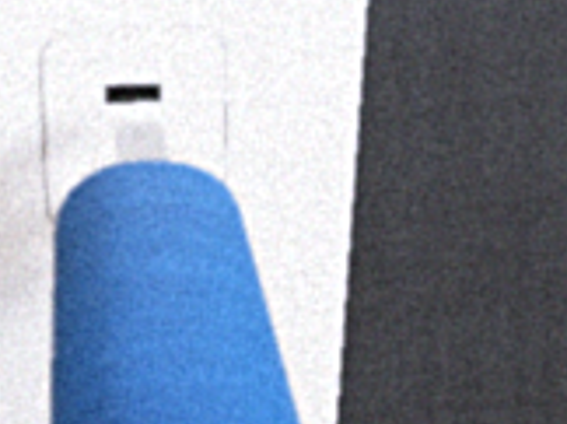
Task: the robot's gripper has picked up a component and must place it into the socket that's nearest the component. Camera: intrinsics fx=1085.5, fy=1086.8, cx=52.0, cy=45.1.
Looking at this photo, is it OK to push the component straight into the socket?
Yes. It's lined up and straight, so slide it straight in.

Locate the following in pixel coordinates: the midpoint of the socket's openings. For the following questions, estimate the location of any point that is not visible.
(134, 135)

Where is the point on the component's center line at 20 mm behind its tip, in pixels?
(148, 256)

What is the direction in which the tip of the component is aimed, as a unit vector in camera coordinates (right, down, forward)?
[0.01, -0.38, 0.92]

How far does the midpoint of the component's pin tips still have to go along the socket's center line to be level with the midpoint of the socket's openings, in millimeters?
9.2 mm

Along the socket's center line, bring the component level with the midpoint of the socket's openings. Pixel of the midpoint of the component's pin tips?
(134, 136)

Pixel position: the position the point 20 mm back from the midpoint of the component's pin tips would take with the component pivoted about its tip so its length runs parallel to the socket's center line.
(148, 256)
